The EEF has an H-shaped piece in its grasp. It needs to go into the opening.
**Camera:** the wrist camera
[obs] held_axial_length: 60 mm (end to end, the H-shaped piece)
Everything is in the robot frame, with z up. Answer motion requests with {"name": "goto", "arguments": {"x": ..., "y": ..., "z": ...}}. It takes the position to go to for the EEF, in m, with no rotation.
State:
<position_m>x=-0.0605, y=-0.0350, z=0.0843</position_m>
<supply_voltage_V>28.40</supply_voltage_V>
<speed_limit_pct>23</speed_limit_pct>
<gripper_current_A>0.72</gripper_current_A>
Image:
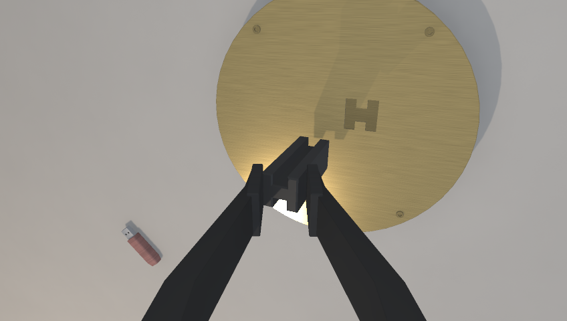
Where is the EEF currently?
x=-0.0605, y=-0.0350, z=0.0843
